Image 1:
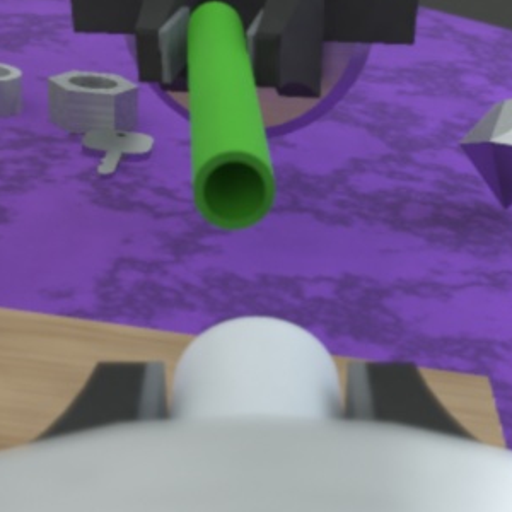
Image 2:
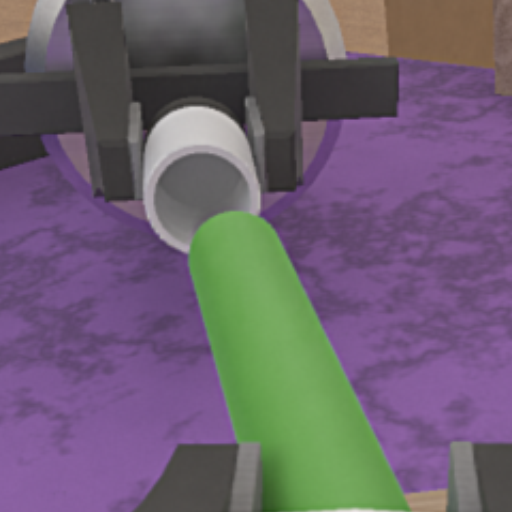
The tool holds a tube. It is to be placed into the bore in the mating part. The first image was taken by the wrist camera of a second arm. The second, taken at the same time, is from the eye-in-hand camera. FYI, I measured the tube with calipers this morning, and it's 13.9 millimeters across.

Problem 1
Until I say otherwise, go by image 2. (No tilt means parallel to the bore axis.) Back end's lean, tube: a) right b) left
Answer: a
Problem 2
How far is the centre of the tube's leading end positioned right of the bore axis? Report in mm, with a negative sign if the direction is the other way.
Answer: 4.1
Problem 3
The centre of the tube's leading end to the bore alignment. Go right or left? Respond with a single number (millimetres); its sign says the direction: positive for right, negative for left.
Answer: -4.1
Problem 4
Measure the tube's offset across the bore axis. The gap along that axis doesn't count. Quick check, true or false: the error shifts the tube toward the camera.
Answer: True
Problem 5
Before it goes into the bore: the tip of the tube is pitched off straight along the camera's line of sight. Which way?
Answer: Away from the lens
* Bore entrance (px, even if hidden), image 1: (256, 388)
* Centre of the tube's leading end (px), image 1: (234, 191)
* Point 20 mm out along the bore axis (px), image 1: (256, 313)
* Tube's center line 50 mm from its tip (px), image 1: (222, 91)
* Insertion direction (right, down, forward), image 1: [0.00, 0.60, -0.80]
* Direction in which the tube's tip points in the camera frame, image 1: [0.07, 0.64, -0.77]
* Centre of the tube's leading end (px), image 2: (235, 257)
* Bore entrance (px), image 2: (202, 201)
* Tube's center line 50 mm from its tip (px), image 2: (295, 415)
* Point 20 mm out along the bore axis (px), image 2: (207, 243)
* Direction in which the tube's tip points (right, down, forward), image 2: [-0.21, -0.55, 0.81]
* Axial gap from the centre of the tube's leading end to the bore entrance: 46.6 mm
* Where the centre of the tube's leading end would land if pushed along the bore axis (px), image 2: (219, 154)
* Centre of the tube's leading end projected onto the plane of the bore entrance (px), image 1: (227, 332)
